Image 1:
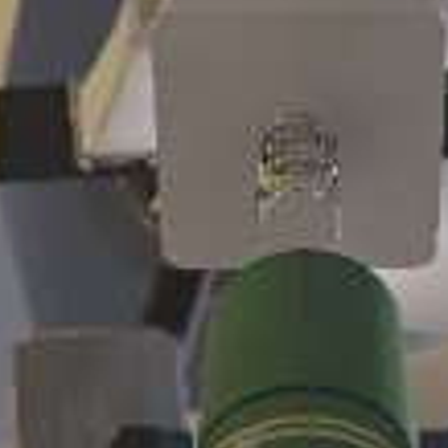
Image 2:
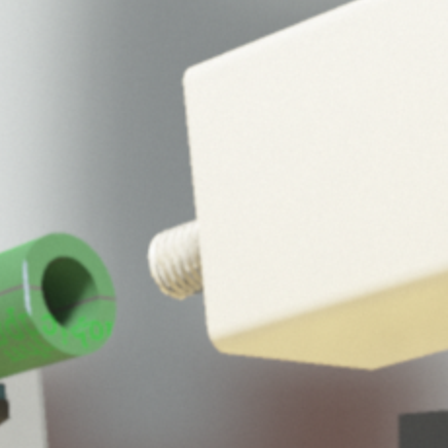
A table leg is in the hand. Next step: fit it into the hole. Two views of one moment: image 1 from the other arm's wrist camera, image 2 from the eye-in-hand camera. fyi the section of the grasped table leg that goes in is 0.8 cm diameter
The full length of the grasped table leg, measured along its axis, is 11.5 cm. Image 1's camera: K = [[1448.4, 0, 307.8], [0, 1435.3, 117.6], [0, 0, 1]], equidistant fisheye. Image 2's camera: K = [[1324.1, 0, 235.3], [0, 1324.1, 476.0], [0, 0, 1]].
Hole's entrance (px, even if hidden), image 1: [305, 331]
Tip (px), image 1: [298, 227]
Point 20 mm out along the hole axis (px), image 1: [305, 214]
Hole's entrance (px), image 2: [70, 293]
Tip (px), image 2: [171, 265]
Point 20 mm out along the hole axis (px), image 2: [187, 254]
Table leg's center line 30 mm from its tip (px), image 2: [384, 195]
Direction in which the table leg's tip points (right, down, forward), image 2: [-0.75, 0.13, 0.65]
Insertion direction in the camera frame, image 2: [-0.75, 0.13, 0.65]
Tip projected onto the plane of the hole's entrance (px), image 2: [71, 299]
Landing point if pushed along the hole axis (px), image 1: [297, 330]
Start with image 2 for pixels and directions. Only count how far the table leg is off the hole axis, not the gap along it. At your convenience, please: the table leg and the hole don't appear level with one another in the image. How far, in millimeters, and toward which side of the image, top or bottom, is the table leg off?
Toward the bottom, 0.6 mm
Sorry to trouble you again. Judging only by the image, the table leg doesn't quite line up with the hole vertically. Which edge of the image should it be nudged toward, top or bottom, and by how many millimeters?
Top, 0.6 mm
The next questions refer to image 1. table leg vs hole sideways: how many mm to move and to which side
0.7 mm, right
